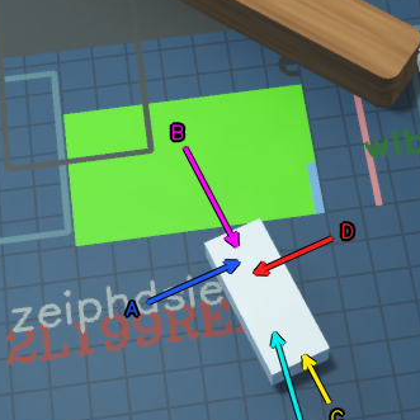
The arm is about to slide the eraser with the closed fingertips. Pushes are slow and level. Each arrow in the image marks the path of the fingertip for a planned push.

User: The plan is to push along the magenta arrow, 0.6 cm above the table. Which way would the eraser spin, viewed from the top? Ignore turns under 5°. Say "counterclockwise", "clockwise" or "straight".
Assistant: straight

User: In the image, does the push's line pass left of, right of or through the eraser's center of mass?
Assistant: Through it

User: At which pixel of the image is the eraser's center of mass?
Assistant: (265, 300)

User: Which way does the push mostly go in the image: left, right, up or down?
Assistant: down
